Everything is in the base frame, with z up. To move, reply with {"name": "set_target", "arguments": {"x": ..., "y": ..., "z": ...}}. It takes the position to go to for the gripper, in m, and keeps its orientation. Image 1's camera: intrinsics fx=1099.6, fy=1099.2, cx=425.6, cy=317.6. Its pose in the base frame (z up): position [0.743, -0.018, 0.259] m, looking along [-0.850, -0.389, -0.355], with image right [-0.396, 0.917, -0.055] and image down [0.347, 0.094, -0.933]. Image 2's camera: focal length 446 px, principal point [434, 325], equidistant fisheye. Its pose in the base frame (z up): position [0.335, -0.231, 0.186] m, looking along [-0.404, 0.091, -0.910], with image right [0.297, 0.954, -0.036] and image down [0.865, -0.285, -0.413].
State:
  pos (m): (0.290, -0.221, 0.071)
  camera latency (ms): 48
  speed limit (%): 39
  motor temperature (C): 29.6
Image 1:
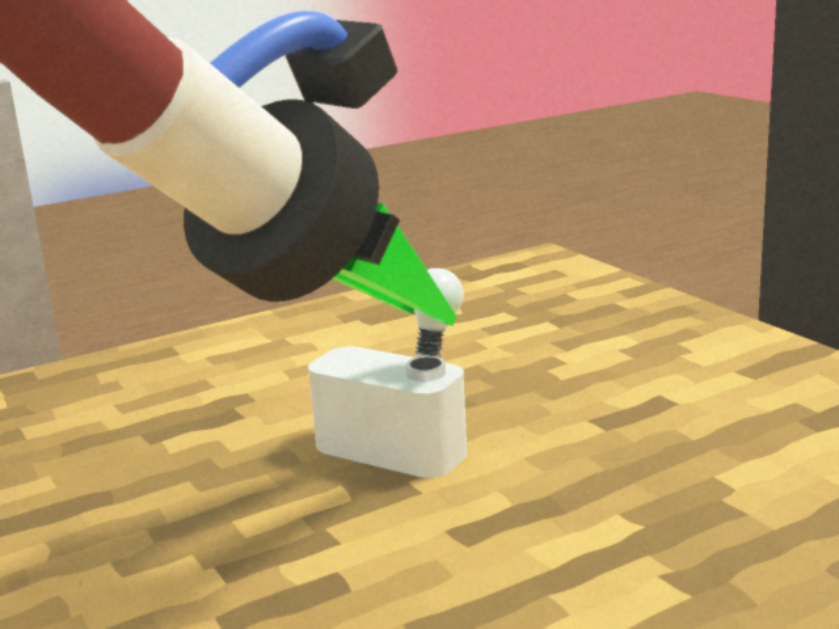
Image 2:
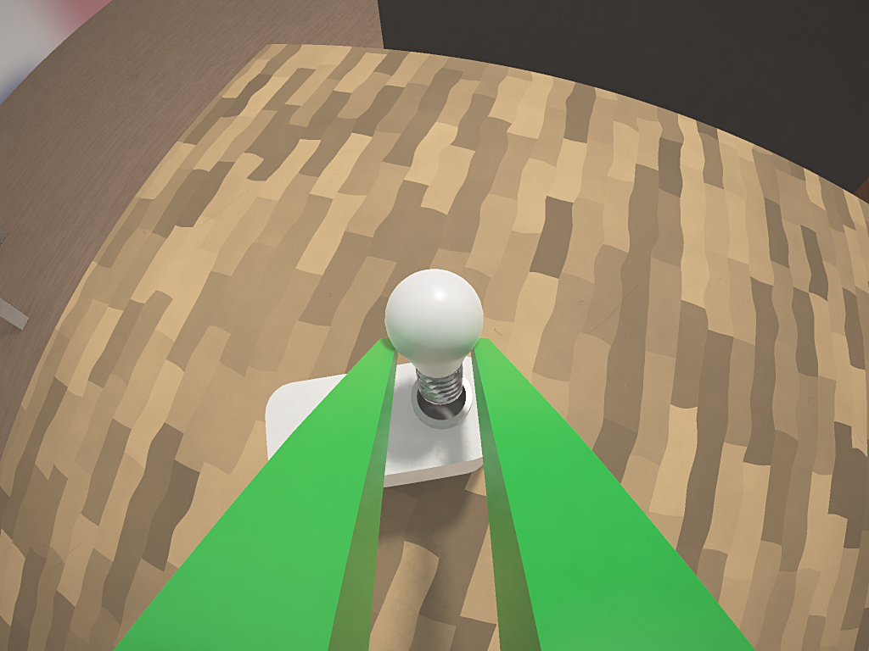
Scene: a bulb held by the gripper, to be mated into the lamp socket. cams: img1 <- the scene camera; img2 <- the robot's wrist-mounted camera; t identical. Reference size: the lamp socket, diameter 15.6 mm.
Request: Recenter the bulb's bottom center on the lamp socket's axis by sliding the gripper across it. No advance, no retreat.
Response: {"name": "set_target", "arguments": {"x": 0.292, "y": -0.222, "z": 0.071}}
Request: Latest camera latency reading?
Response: 48 ms
